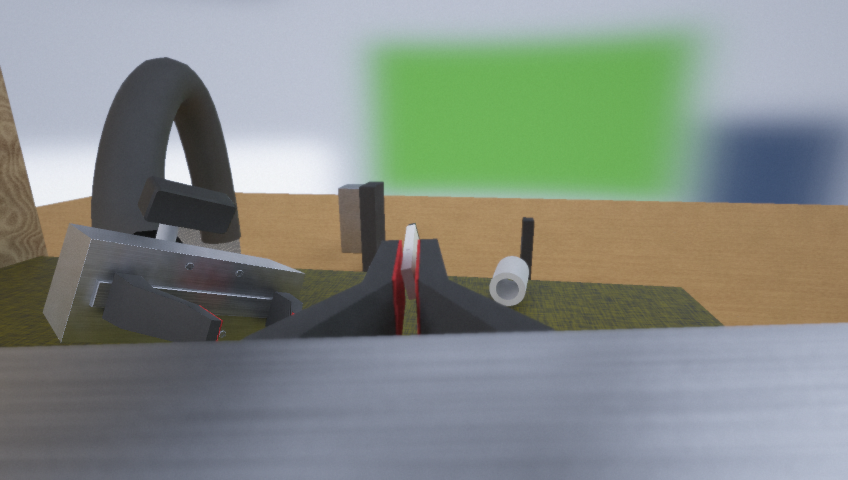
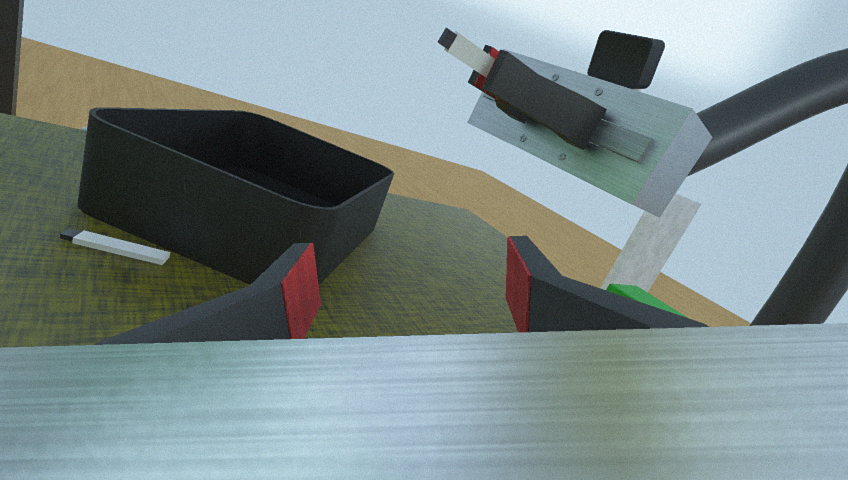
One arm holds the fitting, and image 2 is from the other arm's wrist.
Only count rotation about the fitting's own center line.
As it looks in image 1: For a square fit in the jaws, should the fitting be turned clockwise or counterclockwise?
Clockwise
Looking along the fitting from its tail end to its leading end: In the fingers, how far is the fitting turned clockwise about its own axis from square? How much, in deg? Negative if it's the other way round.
-11.4
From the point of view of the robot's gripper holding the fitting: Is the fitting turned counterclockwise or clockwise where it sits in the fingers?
Counterclockwise
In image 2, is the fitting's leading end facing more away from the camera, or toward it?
Toward
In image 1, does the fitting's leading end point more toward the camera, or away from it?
Away
